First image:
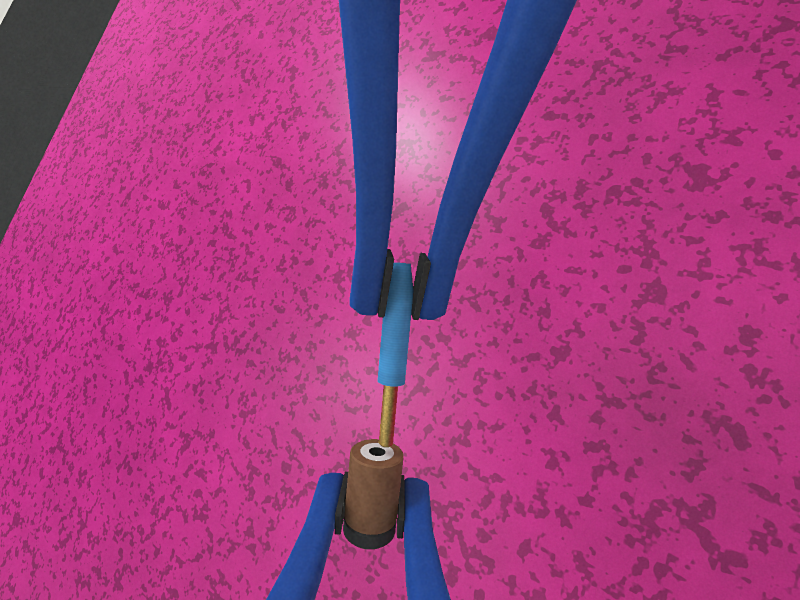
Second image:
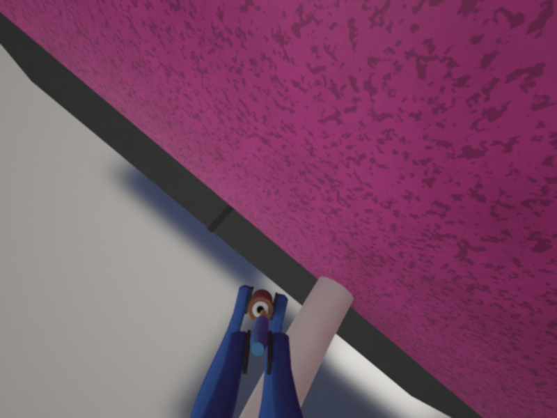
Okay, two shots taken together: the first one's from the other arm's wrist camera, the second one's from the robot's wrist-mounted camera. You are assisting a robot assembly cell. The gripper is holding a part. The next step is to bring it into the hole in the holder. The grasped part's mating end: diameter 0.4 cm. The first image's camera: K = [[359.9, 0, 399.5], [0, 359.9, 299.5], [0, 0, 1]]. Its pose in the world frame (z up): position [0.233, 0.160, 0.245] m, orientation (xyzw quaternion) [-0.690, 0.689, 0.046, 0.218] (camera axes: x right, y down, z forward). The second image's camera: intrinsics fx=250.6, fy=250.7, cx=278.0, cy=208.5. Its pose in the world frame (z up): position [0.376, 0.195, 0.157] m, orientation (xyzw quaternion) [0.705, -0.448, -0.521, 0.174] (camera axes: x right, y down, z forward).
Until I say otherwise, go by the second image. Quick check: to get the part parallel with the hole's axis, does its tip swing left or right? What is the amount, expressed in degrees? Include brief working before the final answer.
Tip at (263, 313)
50 mm back along its center line: (257, 349)
If it were straight, that would be at (259, 350)
The difference has a component of 2.0 px left
At about 2.58 px/mm, that's 2.0 / 2.58 = 0.8 mm
Its back end leans asin(0.8 / 50) = 1° that way, so its tip points right
=> Left, 1°

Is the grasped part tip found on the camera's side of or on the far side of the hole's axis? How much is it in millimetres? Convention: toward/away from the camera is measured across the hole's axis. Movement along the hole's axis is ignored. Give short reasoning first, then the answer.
The second image: tip at (263, 313), hole at (260, 309)
The first image: tip at (385, 445), hole at (377, 451)
Let g be the gap along the axis, d the offset away from the second image's camera, and s the offset to the right in the second image
s ≈ 2.0 mm
In the second image it looks 1.7 mm out along the axis: 0.26 g + 0.97 d - 0.02 s = 1.7
In the first image it looks 1.9 mm out along the axis: 0.88 g - 0.48 d + 0.05 s = 1.9
Solving: g = 2.6 mm, d = 1.1 mm
=> Far side, 1.1 mm
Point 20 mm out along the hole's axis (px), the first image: (384, 382)
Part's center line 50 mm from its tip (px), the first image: (401, 263)
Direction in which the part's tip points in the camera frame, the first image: [-0.09, 0.99, 0.09]
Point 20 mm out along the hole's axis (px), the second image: (258, 320)
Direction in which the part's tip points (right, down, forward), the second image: [-0.02, 0.14, 0.99]
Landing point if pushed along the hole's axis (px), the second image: (263, 312)
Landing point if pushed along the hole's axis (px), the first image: (384, 454)

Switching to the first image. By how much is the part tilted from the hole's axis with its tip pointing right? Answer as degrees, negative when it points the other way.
1
